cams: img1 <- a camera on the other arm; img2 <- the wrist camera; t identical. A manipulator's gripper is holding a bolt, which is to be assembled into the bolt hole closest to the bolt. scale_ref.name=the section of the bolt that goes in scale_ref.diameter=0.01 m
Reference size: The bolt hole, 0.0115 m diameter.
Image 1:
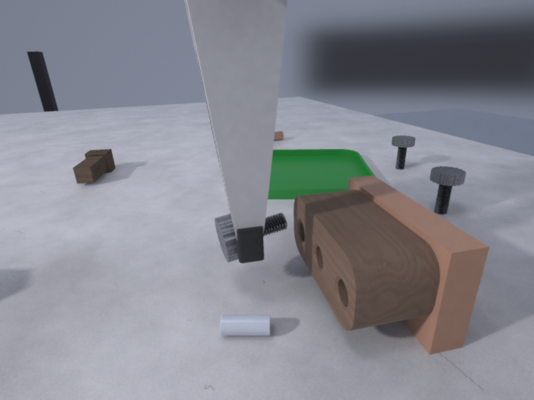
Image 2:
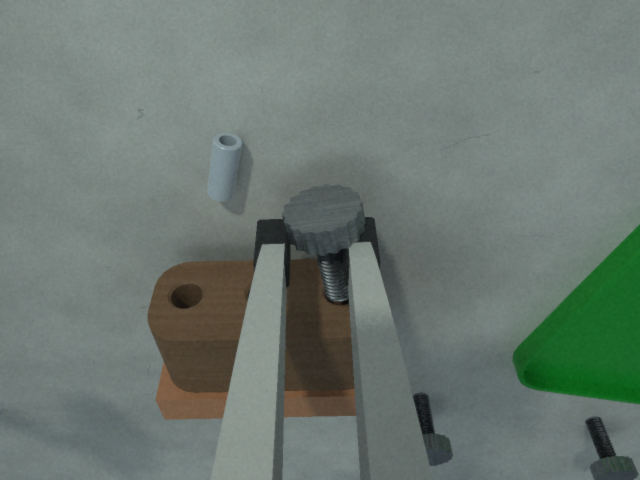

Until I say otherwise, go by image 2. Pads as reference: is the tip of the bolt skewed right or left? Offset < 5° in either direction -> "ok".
Right

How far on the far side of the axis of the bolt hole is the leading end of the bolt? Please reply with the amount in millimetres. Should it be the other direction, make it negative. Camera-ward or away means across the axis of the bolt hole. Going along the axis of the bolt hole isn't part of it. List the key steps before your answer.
Image 2: tip at (339, 291), bolt hole at (339, 290)
Image 1: tip at (283, 220), bolt hole at (301, 231)
Let g be the gap along the axis, d the offset away from image 2's camera, and s the offset to the right in image 2
s ≈ 0.0 mm
In image 2 it looks -0.3 mm out along the axis: 0.63 g + 0.78 d = -0.3
In image 1 it looks 8.6 mm out along the axis: 0.96 g + 0.15 d + 0.22 s = 8.6
Solving: g = 10.3 mm, d = -8.7 mm
So: -8.7

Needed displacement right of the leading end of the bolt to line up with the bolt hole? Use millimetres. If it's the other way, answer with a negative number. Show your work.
Tip at (339, 291), bolt hole at (339, 290)
Gap along the axis ≈ 10.2 mm
Pushed straight in, it lands at (339, 310)
Its miss has a component of 0.0 px left
Scale that way ≈ 2.81 px/mm
Offset = 0.0 / 2.81 = 0.0 mm
So: 0.0

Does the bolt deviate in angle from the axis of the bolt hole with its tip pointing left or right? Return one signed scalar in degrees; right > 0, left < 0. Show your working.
Tip at (339, 291)
30 mm back along its center line: (325, 222)
If it were straight, that would be at (341, 228)
The difference has a component of 16.7 px left
At about 3.36 px/mm, that's 16.7 / 3.36 = 5.0 mm
Its tail end leans asin(5.0 / 30) = 10° that way, so its tip points right
So: 10

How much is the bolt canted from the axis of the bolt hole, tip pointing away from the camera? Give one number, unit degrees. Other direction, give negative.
-6

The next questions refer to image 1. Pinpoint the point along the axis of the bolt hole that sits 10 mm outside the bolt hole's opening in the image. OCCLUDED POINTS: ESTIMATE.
(284, 233)

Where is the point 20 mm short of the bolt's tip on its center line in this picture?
(249, 231)

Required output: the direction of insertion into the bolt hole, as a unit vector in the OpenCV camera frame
[0.98, -0.11, 0.19]

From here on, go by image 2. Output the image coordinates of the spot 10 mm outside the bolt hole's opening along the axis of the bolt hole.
(340, 272)

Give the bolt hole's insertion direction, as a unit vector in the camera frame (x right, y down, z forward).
[0.02, 0.70, 0.72]

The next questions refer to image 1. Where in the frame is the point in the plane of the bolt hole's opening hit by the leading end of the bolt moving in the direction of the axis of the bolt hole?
(301, 218)
